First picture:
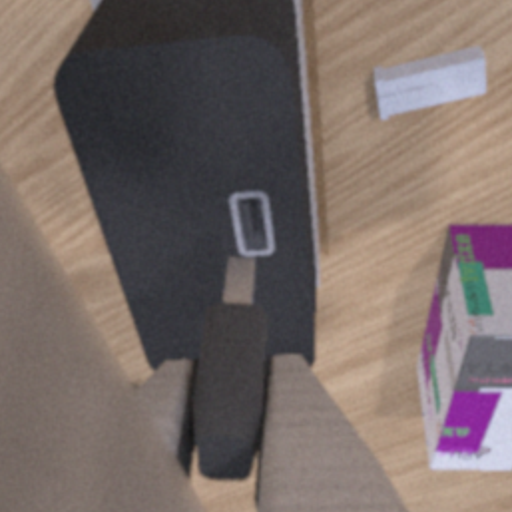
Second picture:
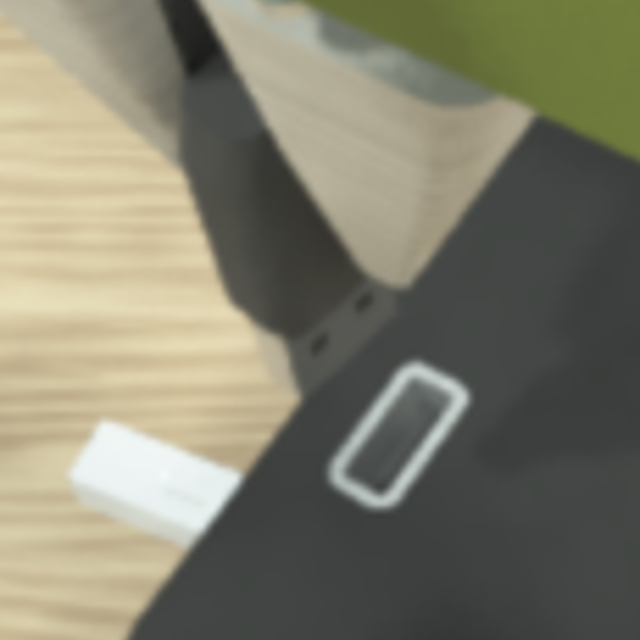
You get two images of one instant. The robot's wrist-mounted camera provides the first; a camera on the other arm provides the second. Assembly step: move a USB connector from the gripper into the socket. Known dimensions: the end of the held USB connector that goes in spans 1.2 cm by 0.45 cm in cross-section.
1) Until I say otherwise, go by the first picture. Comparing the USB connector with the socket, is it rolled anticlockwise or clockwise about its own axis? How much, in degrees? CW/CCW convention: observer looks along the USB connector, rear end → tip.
9° clockwise
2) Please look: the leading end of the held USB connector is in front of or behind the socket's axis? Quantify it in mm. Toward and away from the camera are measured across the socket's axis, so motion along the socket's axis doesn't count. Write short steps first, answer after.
The first picture: tip at (241, 283), socket at (252, 225)
The second picture: tip at (332, 344), socket at (398, 435)
Let g be the gap along the axis, d the offset away from the first picture's camera, and s the offset to the right in the first picture
s ≈ -0.9 mm
In the first picture it looks 10.3 mm out along the axis: 0.56 g + 0.83 d = 10.3
In the second picture it looks -3.0 mm across the axis (right is positive): 0.9 d - 0.44 s = -3.0
Solving: g = 24.0 mm, d = -3.8 mm
Answer: 3.8 mm in front
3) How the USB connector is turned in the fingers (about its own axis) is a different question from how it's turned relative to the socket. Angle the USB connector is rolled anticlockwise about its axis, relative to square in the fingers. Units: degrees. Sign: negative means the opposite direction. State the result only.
-9
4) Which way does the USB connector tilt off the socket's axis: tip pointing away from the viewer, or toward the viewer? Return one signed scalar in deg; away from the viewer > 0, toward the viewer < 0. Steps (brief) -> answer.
If it were straight, the USB connector would be seen about 39° from end-on
It's seen about 41° from end-on
Its rear end leans 41 - 39 = 2° away from the viewer, so its tip points toward the viewer
Answer: -2
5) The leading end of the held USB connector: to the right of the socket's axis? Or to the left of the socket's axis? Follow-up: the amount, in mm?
0.9 mm left
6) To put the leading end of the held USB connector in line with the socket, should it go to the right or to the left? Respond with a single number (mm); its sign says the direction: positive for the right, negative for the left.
+0.9
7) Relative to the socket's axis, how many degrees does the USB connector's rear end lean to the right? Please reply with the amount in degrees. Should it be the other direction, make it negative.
+1
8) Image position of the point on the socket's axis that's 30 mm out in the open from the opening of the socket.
(241, 322)
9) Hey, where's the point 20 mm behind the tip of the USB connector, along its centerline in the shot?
(233, 368)
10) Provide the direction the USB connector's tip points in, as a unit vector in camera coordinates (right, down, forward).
[0.03, -0.76, 0.64]
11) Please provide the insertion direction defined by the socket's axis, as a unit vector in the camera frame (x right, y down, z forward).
[0.05, -0.73, 0.68]
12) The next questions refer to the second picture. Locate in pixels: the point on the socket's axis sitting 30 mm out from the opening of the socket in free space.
(347, 275)
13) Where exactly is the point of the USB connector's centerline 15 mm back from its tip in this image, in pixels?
(305, 247)
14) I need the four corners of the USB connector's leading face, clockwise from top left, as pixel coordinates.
(266, 375), (362, 285), (399, 312), (302, 404)
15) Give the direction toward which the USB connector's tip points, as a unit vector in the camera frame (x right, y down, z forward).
[0.13, 0.61, 0.78]
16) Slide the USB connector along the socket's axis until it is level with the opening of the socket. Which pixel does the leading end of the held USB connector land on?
(375, 466)
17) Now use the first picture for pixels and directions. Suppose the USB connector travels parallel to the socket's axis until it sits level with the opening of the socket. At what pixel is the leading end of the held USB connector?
(250, 208)
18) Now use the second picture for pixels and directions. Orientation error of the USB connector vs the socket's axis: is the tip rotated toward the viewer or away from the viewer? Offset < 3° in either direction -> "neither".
neither
